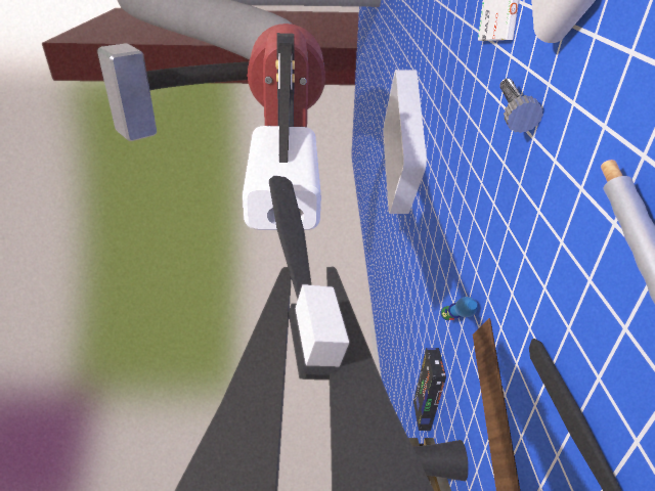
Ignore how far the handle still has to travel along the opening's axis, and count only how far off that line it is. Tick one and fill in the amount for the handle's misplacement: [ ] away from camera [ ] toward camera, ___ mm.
Toward camera, 20.6 mm
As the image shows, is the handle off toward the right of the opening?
No
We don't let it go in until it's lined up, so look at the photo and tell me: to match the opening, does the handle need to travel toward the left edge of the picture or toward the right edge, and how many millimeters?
Toward the right edge, 3.3 mm
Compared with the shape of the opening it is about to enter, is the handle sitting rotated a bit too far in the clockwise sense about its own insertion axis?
Yes
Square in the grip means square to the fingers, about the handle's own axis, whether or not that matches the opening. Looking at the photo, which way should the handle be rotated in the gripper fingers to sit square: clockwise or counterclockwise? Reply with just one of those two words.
counterclockwise
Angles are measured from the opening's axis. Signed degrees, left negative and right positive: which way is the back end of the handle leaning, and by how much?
+7°
